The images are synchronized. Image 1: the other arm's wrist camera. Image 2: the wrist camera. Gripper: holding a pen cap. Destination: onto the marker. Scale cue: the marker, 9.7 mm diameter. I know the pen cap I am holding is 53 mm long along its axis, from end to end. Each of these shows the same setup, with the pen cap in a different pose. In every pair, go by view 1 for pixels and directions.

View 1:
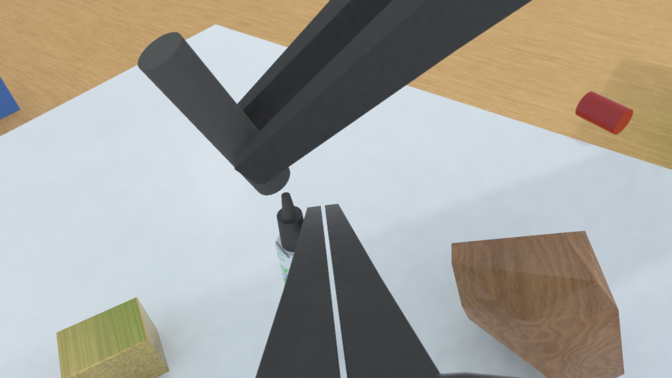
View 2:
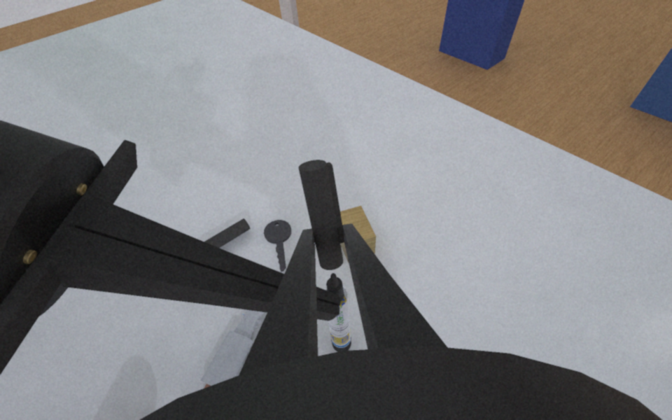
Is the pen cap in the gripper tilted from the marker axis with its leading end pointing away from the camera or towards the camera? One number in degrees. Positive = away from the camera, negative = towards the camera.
+6
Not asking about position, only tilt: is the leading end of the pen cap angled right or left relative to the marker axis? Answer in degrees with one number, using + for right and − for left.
+21
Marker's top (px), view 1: [285, 195]
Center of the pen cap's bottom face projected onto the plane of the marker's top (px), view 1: [277, 197]
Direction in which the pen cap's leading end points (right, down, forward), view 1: [0.40, 0.54, 0.74]

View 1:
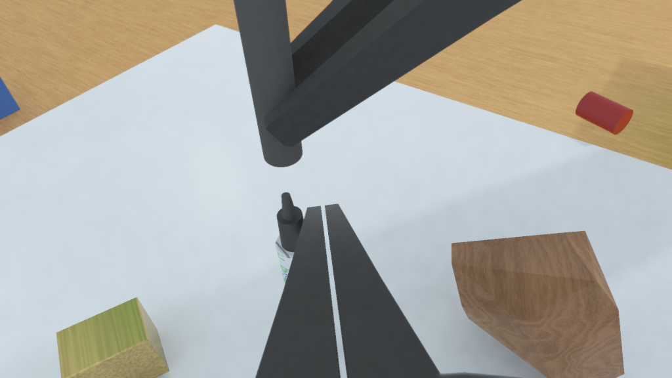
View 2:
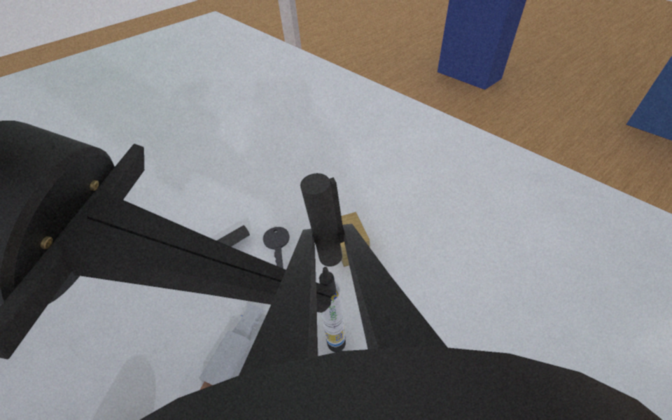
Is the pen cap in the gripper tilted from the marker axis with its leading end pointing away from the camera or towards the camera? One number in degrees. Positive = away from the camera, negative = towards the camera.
+3
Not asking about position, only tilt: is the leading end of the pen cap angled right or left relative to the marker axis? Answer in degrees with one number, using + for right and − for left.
-1
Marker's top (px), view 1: [285, 195]
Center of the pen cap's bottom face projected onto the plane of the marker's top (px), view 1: [288, 186]
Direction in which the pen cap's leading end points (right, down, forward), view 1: [0.04, 0.70, 0.71]
